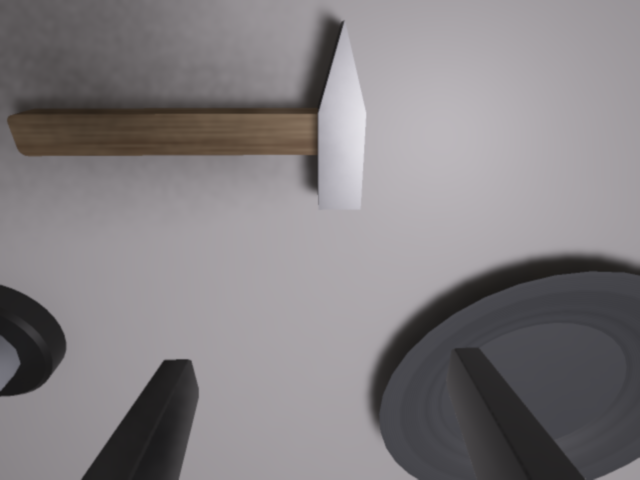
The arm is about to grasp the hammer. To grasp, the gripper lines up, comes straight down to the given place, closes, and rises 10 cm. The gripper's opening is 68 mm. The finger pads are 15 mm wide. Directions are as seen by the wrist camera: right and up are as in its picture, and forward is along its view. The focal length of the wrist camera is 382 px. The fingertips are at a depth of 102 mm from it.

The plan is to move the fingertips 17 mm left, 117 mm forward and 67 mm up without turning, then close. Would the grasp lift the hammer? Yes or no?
No

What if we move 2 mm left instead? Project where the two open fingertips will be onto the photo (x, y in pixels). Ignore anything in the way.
[186, 375] and [440, 365]

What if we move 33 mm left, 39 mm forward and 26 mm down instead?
[141, 407] and [324, 399]

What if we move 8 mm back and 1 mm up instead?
[184, 382] and [460, 371]

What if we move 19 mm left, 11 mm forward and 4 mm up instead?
[145, 346] and [373, 337]

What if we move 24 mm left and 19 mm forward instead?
[138, 354] and [352, 346]

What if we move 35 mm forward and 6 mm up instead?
[227, 324] and [415, 317]

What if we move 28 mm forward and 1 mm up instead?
[222, 344] and [421, 336]
